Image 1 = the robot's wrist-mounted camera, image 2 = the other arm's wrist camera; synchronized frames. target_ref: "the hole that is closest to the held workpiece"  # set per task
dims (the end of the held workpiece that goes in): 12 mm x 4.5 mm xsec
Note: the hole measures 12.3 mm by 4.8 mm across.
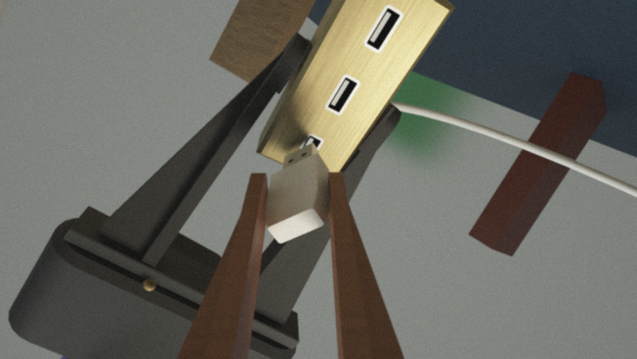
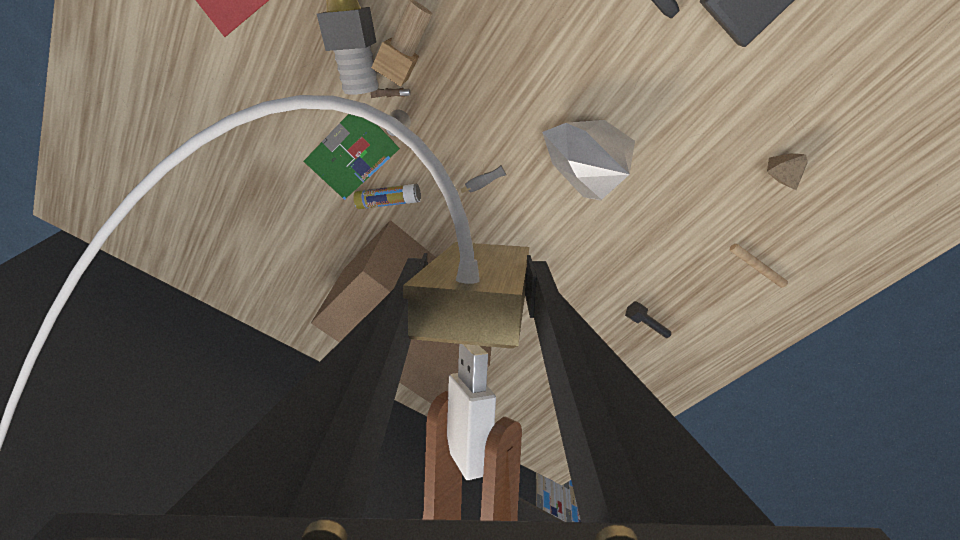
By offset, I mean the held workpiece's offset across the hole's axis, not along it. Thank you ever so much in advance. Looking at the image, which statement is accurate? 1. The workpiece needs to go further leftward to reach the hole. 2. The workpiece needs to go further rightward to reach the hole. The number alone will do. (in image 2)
1
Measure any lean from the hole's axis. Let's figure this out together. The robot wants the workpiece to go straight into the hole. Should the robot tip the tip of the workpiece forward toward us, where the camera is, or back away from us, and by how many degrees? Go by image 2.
Forward toward us, 1.7 degrees.
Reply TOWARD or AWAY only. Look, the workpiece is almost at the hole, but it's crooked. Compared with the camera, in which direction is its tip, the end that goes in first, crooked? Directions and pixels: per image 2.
AWAY
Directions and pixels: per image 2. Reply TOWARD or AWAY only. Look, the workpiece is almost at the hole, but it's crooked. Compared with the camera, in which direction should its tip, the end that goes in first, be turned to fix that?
TOWARD
